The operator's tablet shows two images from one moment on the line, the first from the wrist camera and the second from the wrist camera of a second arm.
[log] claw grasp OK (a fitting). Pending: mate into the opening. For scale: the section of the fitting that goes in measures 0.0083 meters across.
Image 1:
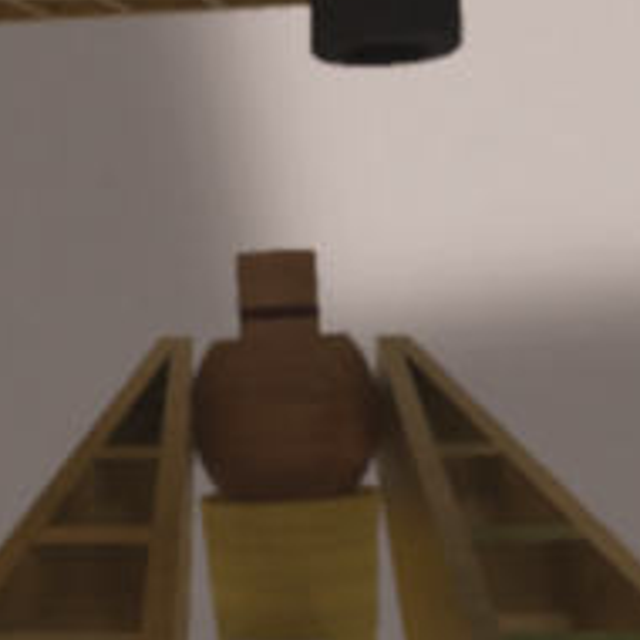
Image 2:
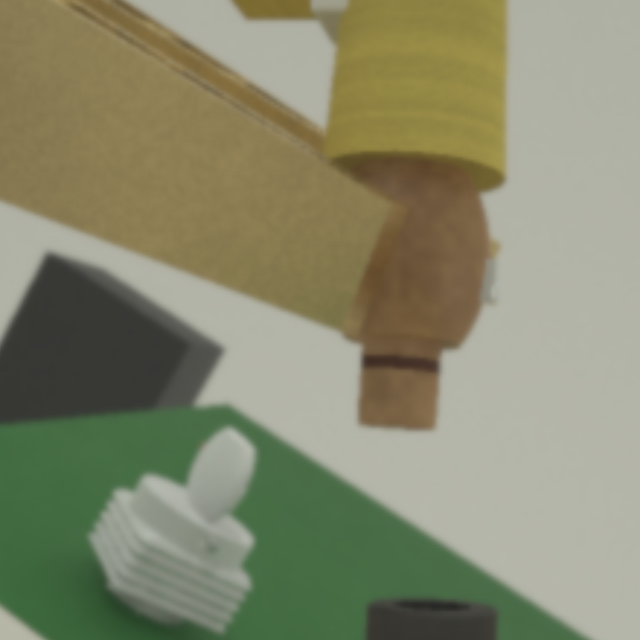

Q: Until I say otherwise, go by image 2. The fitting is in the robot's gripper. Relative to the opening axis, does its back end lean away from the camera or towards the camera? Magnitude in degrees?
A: 1° away
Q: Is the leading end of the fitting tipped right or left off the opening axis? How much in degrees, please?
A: 1° left
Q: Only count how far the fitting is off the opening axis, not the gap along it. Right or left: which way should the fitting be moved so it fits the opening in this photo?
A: right
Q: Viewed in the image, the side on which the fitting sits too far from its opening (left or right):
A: Left
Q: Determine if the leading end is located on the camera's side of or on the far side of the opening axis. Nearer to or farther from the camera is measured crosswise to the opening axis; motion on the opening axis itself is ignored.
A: Camera's side
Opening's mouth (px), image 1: (386, 52)
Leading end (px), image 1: (275, 251)
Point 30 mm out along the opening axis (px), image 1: (395, 348)
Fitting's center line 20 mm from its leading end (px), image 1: (286, 446)
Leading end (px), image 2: (396, 427)
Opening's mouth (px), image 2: (432, 605)
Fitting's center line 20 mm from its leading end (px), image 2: (409, 226)
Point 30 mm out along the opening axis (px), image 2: (445, 337)
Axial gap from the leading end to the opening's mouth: 19.7 mm
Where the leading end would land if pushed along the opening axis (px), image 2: (388, 615)
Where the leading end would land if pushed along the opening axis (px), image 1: (269, 58)
